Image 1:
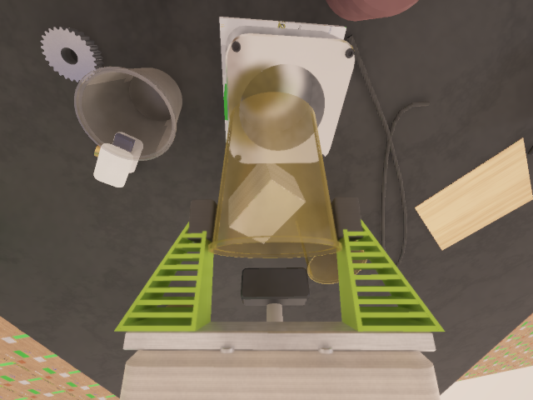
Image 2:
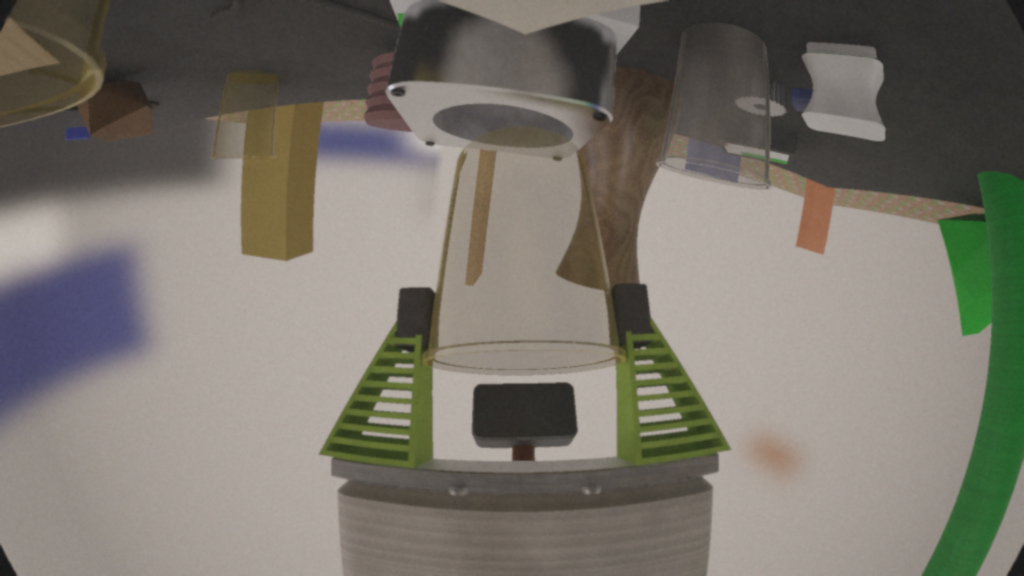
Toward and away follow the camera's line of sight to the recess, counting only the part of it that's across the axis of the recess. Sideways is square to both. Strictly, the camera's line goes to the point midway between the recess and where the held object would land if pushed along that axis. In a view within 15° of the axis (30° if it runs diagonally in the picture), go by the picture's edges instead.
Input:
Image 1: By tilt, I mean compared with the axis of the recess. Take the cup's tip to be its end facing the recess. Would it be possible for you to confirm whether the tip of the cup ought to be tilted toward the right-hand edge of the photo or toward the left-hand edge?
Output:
It ought to be tilted toward the left-hand edge.

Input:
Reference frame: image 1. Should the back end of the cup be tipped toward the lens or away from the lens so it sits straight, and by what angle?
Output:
Toward the lens, 24°

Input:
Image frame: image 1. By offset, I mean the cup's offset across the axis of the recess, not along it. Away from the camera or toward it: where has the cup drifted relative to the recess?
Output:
Toward it

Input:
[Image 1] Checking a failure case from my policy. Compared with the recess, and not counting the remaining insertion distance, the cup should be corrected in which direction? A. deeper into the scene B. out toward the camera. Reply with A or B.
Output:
A

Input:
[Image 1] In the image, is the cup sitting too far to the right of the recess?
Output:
No

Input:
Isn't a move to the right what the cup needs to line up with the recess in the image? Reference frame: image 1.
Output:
Yes
